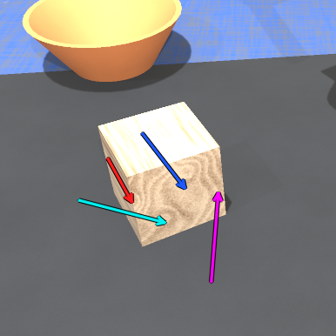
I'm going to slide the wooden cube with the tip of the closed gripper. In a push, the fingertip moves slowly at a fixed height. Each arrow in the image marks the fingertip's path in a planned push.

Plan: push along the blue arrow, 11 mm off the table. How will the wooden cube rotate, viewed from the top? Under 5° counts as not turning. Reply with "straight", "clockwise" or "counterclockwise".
clockwise
